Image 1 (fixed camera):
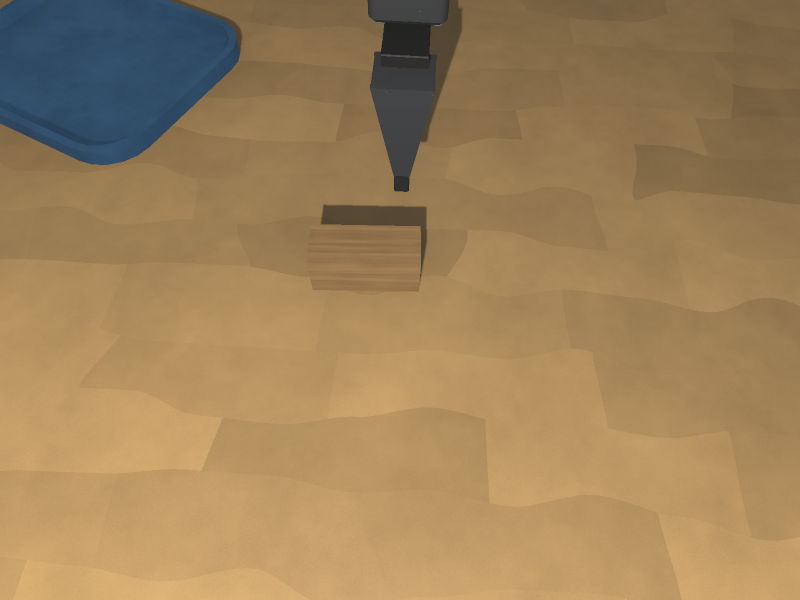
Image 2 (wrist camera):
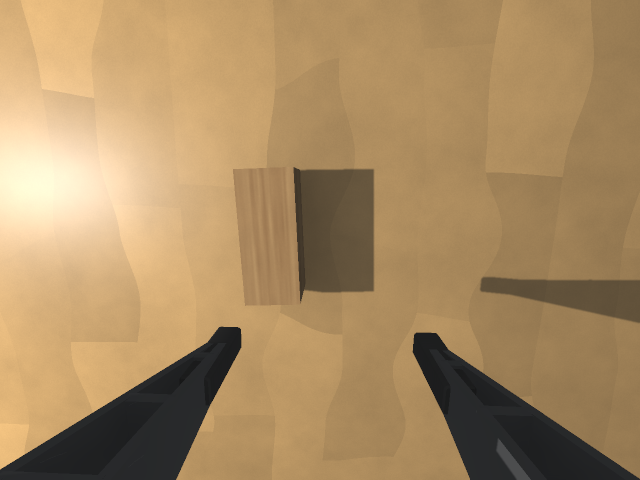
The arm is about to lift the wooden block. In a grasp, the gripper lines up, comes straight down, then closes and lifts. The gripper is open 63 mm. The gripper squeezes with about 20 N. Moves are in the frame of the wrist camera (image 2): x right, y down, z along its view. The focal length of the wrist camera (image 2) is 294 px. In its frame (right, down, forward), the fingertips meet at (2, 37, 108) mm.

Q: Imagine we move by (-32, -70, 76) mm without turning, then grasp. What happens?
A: It's held firmly, and lifts cleanly.

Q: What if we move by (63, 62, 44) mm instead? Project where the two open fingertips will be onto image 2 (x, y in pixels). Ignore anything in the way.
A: (384, 427) and (507, 432)

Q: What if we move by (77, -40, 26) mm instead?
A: (423, 232) and (563, 235)

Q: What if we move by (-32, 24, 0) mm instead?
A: (155, 401) and (324, 407)

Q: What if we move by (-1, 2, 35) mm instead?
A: (259, 318) and (388, 322)
